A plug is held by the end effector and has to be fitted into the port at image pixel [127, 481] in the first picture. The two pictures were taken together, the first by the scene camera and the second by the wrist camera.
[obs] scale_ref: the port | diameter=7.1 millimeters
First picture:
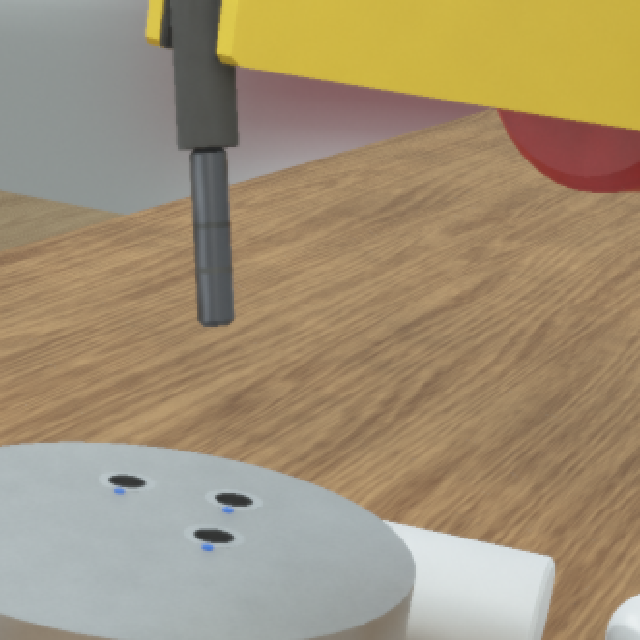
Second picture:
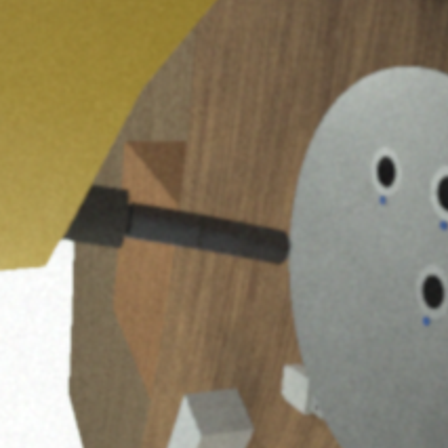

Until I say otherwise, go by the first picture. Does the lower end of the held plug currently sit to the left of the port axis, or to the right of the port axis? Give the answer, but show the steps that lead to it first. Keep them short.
Tip at (216, 325), port at (127, 481)
Gap along the axis ≈ 35.1 mm
Pushed straight in, it lands at (193, 516)
Its miss has a component of 69.3 px right
Scale that way ≈ 5.5 px/mm
Offset = 69.3 / 5.5 = 12.6 mm
=> Right

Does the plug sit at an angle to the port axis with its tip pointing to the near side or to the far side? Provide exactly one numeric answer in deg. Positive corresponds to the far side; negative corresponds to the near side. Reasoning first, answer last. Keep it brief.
If it were straight, the plug would be seen about 76° from end-on
It's seen about 87° from end-on
Its tail end leans 87 - 76 = 11° to the far side, so its tip points to the near side
=> -11

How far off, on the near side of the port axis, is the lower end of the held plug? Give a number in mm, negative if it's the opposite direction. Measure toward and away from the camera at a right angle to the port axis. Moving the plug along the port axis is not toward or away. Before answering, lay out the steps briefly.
The first picture: tip at (216, 325), port at (127, 481)
The second picture: tip at (286, 248), port at (386, 171)
Let g be the gap along the axis, d the offset away from the first picture's camera, and s the offset to the right in the first picture
s ≈ 12.6 mm
In the first picture it looks 28.2 mm out along the axis: 0.94 g + 0.33 d - 0.01 s = 28.2
In the second picture it looks 14.5 mm across the axis (down is positive): -1.0 d - 0.01 s = 14.5
Solving: g = 35.3 mm, d = -14.6 mm
=> 14.6

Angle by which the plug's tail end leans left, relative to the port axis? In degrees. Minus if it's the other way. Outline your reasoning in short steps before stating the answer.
Tip at (216, 325)
50 mm back along its center line: (202, 26)
If it were straight, that would be at (253, 26)
The difference has a component of 49.9 px left
At about 6.1 px/mm, that's 49.9 / 6.1 = 8.2 mm
Its tail end leans asin(8.2 / 50) = 9° that way, so its tip points right
=> 9
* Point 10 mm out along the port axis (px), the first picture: (132, 430)
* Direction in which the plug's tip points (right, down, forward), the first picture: [0.06, 0.99, 0.15]
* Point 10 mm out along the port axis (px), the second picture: (352, 169)
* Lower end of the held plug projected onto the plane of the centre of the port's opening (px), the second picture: (423, 246)
